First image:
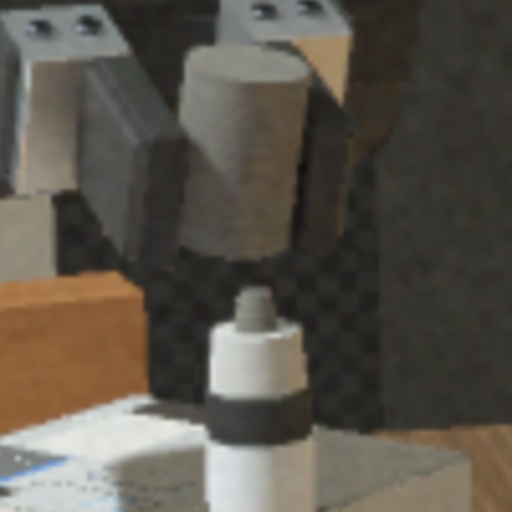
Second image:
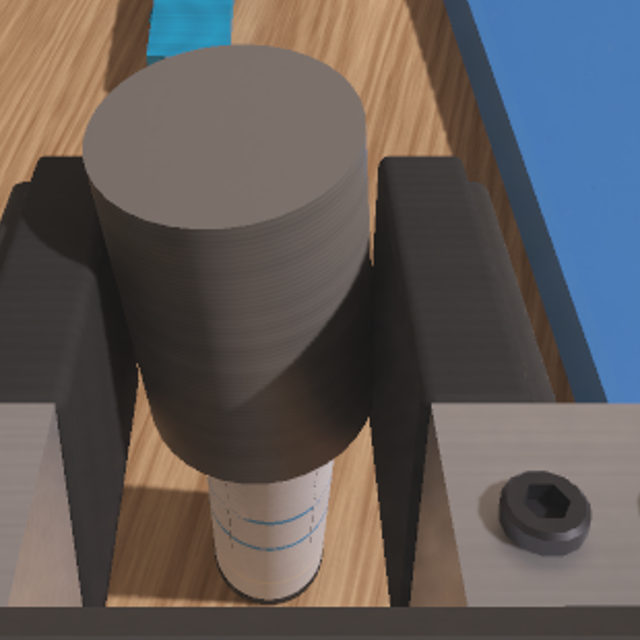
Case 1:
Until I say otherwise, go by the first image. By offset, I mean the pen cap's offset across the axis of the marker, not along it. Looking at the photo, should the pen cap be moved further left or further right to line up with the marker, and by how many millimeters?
Further right, 4 mm
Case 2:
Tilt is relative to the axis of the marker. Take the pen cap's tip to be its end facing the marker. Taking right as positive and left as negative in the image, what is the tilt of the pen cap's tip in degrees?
-9°
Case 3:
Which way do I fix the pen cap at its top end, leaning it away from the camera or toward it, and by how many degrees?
Away from the camera, 9°
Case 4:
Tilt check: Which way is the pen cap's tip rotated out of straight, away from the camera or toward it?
The tip is rotated 9° away from the camera.
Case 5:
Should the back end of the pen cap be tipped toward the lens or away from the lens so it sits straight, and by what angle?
Away from the lens, 9°
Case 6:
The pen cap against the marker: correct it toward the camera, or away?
toward the camera
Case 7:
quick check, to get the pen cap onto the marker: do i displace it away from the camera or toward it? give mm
toward the camera, 13 mm
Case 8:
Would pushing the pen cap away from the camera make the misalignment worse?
Yes
